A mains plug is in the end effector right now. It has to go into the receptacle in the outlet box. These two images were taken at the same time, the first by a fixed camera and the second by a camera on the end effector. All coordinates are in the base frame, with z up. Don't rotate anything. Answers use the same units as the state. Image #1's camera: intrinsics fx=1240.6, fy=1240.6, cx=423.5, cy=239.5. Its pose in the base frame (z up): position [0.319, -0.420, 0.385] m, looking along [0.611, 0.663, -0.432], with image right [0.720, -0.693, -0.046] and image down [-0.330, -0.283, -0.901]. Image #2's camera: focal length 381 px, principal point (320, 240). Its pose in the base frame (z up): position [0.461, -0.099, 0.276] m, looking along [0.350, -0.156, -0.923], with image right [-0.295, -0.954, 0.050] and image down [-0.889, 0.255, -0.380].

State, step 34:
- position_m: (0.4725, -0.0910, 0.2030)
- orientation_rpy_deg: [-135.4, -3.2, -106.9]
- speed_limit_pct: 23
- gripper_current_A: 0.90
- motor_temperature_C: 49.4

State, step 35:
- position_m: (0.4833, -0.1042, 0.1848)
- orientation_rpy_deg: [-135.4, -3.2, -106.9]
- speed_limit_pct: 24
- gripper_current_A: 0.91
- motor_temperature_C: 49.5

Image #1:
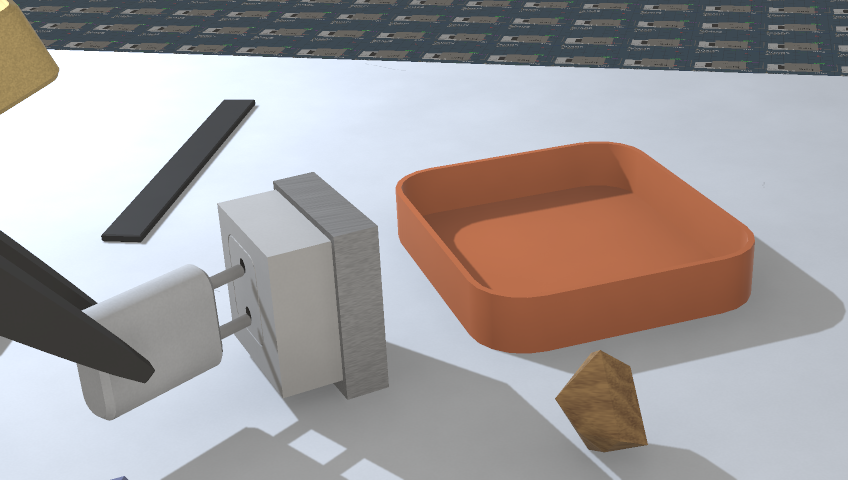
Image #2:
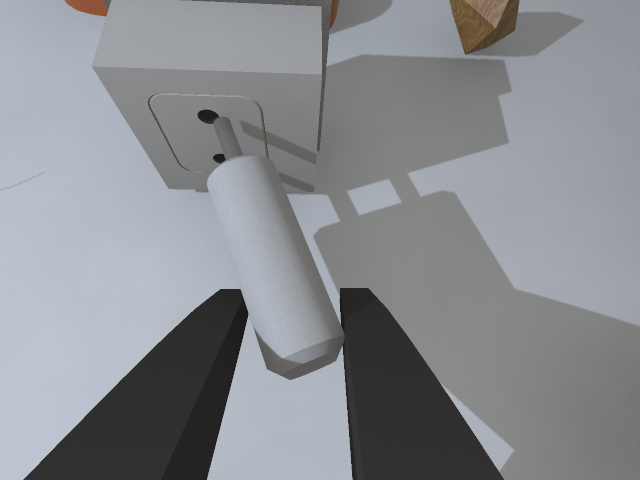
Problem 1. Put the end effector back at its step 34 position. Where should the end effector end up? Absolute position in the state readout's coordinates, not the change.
(0.4725, -0.0910, 0.2030)
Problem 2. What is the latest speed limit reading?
24%
